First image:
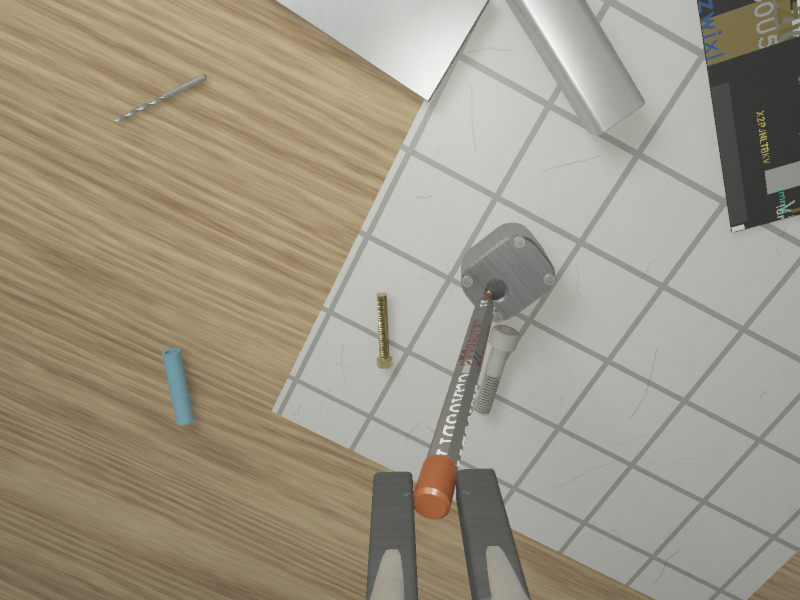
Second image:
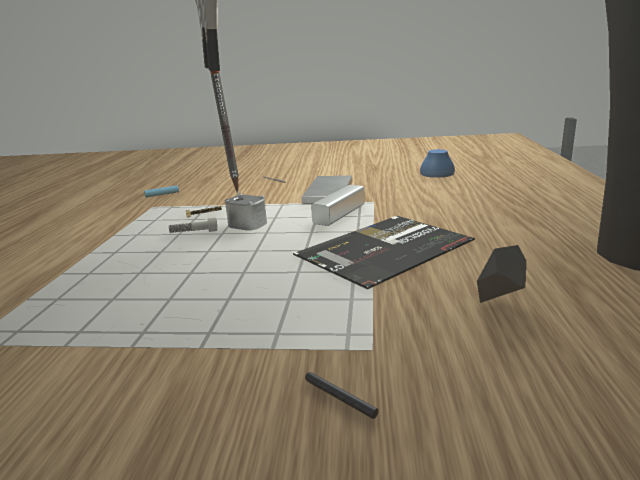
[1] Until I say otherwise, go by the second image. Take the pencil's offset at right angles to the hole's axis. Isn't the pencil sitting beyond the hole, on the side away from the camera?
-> Yes
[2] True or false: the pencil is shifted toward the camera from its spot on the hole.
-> False
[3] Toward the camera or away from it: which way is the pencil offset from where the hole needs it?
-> Away
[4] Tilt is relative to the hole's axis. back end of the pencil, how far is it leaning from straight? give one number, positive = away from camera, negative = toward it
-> +8°
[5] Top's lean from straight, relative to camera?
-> 8° away from the camera.
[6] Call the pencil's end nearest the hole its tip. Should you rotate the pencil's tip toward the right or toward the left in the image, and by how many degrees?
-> Toward the left, 4°
